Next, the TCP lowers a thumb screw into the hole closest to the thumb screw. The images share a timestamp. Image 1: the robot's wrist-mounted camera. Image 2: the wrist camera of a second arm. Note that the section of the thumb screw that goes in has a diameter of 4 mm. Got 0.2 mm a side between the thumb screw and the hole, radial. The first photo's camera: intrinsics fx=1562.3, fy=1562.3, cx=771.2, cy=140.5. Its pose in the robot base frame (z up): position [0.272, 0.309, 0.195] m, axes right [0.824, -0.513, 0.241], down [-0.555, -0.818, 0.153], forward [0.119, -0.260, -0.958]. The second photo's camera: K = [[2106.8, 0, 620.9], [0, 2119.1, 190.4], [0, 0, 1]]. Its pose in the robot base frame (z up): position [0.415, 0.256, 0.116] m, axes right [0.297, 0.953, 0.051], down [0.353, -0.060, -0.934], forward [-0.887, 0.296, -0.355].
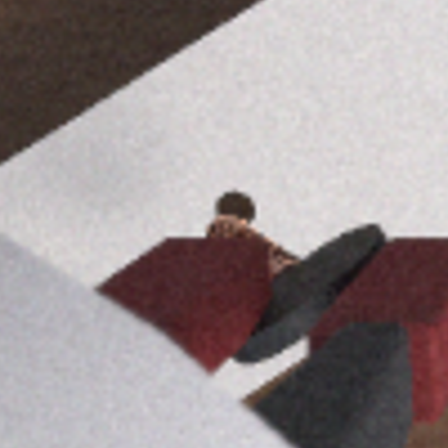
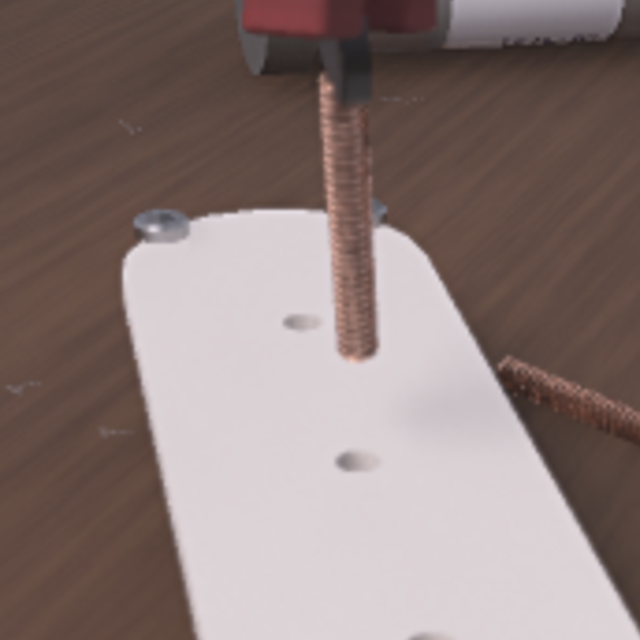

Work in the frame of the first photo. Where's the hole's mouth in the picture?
[234, 211]
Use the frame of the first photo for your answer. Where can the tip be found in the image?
[225, 234]
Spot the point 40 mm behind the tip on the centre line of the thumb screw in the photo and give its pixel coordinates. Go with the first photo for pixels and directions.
[323, 304]
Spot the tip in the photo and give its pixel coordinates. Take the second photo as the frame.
[358, 349]
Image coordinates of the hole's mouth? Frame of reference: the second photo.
[358, 461]
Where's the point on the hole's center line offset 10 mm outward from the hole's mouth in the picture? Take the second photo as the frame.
[358, 364]
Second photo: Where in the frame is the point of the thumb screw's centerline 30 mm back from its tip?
[342, 77]
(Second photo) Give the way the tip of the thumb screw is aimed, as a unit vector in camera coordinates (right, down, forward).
[-0.03, 0.80, 0.60]
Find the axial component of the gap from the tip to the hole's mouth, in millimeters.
11.5 mm
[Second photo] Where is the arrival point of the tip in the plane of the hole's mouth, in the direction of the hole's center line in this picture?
[357, 461]
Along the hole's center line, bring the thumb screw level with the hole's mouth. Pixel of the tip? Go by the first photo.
[235, 211]
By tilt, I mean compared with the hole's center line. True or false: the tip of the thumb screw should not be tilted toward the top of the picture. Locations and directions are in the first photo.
False
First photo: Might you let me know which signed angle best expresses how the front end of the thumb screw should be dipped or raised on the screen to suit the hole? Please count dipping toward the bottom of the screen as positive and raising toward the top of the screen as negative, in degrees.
-3.0°
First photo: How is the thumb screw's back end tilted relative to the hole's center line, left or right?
Right
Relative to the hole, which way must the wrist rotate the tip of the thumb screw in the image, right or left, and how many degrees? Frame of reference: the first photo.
Right, 15.7 degrees
